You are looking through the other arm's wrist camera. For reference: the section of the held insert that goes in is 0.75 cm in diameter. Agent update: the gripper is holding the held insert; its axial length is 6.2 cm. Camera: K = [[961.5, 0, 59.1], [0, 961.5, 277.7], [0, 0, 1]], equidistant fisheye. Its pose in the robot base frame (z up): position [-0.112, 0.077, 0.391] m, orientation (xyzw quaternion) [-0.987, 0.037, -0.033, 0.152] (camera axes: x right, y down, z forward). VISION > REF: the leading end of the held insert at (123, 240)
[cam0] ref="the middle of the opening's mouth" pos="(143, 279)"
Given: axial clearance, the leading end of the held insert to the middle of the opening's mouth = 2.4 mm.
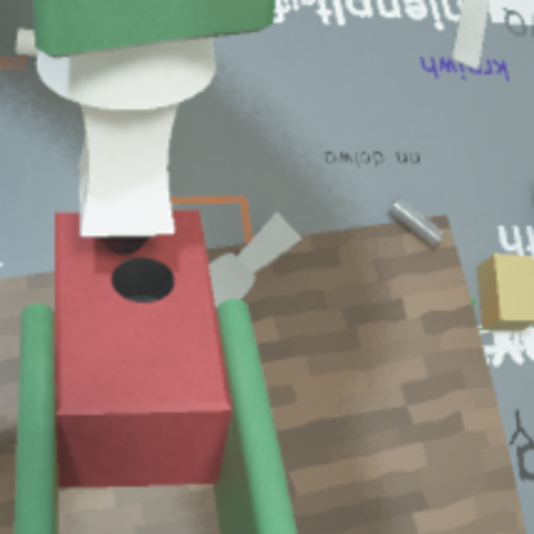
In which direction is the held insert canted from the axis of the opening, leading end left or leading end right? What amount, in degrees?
0.5 degrees right
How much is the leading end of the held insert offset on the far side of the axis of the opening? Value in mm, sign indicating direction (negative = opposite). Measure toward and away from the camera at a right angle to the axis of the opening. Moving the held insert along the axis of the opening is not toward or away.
4.4
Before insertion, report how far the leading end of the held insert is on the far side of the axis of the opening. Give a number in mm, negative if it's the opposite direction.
4.4
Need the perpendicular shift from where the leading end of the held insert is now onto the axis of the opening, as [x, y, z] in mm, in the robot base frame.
[1.8, -4.2, 2.3]
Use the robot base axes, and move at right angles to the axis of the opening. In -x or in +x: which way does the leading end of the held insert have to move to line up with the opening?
+x
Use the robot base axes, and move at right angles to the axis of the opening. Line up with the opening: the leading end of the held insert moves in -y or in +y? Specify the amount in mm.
4.2 mm -y
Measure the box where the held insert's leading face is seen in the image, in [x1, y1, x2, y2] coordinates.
[103, 227, 144, 254]
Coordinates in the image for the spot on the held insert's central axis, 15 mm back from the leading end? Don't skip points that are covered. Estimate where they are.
(125, 144)
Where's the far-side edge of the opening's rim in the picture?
(143, 257)
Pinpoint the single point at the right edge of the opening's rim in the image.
(174, 281)
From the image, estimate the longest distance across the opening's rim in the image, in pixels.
63
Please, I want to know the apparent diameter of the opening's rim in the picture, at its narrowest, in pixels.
44
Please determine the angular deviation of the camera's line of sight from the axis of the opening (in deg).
44.7
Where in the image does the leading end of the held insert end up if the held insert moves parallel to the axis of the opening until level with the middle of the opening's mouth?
(123, 254)
